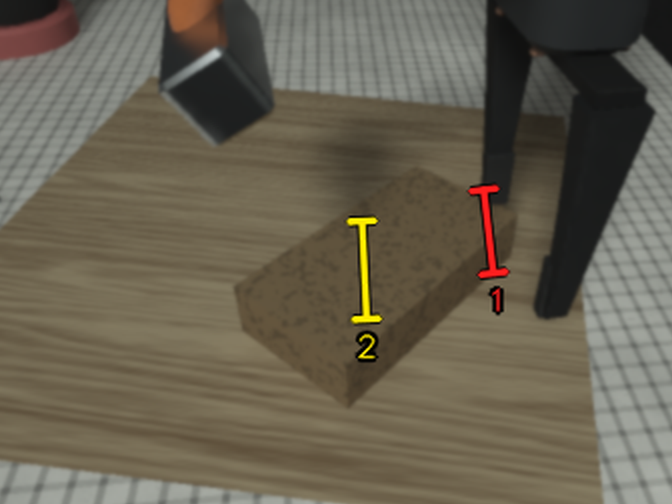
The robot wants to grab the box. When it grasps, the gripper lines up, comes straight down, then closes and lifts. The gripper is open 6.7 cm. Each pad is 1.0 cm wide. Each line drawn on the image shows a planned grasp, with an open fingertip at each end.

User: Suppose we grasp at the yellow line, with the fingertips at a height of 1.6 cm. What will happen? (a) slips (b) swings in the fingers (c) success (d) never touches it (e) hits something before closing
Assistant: e
